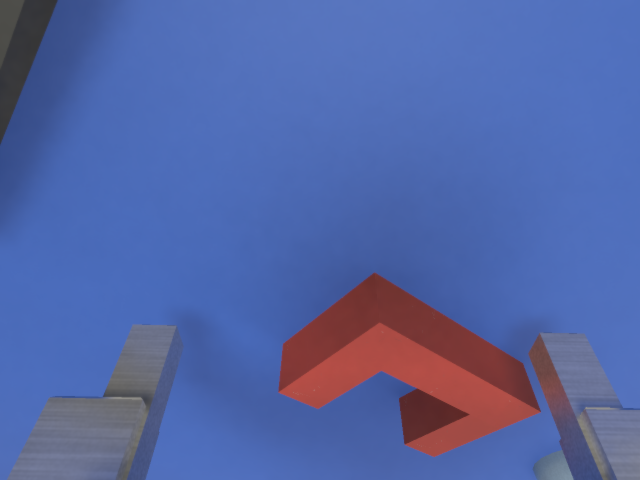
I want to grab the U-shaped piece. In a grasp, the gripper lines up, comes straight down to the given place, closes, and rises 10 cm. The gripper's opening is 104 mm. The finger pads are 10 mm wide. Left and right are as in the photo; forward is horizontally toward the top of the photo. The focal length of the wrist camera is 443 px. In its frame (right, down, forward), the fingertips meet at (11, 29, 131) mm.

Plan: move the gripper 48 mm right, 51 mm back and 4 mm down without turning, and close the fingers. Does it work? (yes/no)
yes
